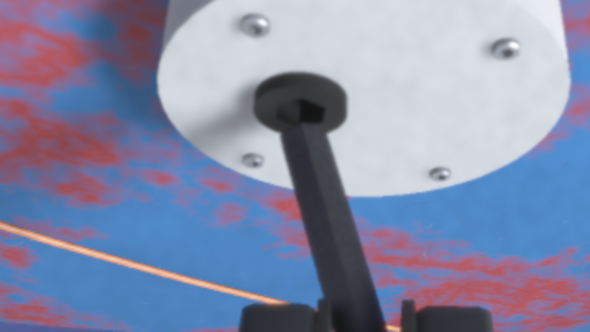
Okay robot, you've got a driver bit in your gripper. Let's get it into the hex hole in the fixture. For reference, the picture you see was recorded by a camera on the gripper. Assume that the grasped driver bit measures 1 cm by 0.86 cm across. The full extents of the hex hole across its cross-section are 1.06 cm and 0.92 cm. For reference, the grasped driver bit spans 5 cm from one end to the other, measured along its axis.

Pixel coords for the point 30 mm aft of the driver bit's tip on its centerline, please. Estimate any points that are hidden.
(344, 279)
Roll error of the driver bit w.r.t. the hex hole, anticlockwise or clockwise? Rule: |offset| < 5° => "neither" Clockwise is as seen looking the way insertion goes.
Anticlockwise
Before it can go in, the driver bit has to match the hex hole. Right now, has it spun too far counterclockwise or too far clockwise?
counterclockwise
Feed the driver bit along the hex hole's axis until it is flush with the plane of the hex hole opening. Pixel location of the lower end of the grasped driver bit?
(303, 114)
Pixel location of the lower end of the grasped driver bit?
(302, 134)
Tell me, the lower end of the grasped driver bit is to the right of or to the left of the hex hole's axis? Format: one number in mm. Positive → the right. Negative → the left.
+0.5
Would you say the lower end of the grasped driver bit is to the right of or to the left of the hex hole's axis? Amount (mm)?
Right, 0.5 mm
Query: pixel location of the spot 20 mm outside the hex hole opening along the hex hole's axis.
(295, 208)
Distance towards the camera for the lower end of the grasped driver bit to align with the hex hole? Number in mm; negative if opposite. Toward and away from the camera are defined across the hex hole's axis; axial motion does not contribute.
+0.4
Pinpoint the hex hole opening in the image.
(300, 113)
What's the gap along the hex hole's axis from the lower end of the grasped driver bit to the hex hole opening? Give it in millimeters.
4.3 mm
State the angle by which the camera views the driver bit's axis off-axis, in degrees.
60°
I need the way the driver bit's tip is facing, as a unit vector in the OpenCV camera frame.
[-0.27, -0.87, 0.40]
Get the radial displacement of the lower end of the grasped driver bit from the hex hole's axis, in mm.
0.7 mm
